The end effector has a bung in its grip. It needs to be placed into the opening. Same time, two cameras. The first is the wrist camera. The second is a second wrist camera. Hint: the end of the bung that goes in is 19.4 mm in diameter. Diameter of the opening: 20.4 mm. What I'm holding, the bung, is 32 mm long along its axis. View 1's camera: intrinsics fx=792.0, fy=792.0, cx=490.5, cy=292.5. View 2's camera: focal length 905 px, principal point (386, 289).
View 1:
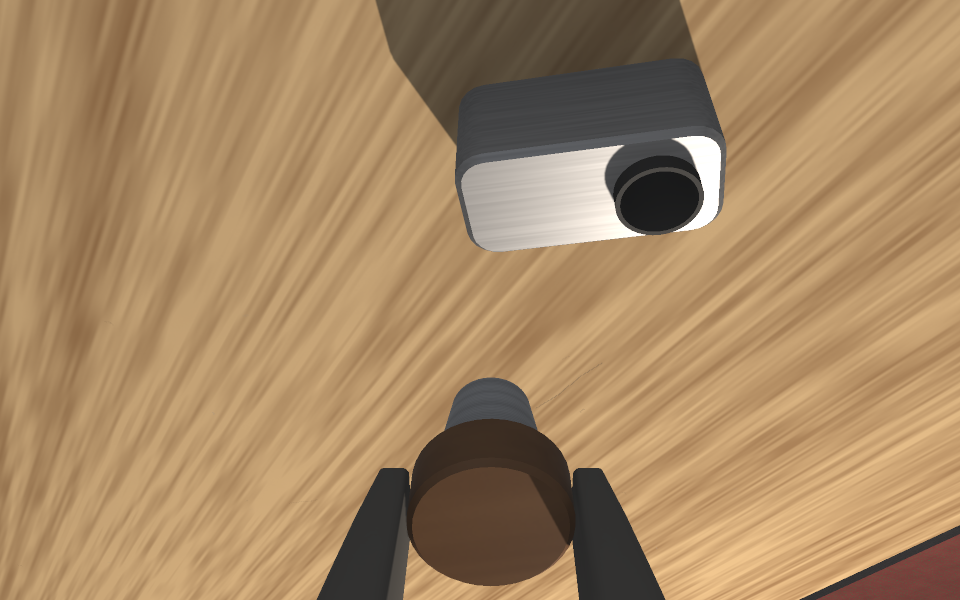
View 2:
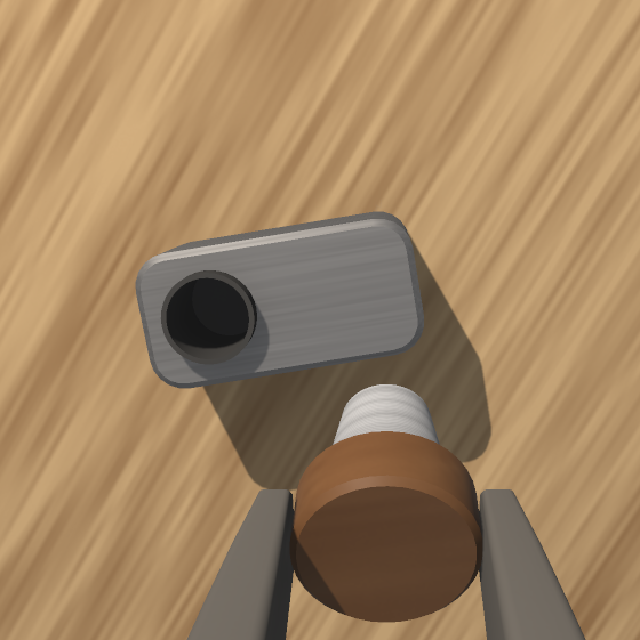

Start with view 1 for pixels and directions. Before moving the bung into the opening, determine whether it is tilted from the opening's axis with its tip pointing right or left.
left

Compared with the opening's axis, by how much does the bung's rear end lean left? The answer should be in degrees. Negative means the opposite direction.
-3

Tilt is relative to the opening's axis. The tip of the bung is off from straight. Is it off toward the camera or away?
away

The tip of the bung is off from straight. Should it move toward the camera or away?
toward

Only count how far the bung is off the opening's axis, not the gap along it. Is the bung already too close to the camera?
Yes

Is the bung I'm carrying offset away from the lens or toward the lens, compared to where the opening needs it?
It's offset toward the lens.

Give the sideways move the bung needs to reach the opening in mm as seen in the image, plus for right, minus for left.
+42.0 mm

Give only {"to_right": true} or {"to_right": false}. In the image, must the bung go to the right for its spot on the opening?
{"to_right": true}
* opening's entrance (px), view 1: (659, 202)
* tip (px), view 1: (491, 410)
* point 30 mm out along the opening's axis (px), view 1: (677, 284)
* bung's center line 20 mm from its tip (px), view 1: (491, 478)
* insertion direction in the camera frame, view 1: [0.01, -0.72, 0.69]
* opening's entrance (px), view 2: (207, 318)
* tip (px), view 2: (386, 421)
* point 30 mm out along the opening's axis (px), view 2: (181, 343)
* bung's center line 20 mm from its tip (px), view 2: (386, 499)
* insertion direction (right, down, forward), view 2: [-0.01, -0.14, 0.99]
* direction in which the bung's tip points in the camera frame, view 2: [0.00, -0.46, 0.89]
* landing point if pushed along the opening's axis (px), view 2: (384, 341)
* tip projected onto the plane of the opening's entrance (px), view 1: (492, 184)

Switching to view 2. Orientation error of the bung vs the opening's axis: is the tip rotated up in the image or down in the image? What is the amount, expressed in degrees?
19 degrees up

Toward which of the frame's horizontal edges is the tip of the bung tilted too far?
Toward the top edge

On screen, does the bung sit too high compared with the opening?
No

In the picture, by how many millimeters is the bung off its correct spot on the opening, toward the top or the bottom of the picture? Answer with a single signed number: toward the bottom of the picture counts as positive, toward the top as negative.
+5.6 mm
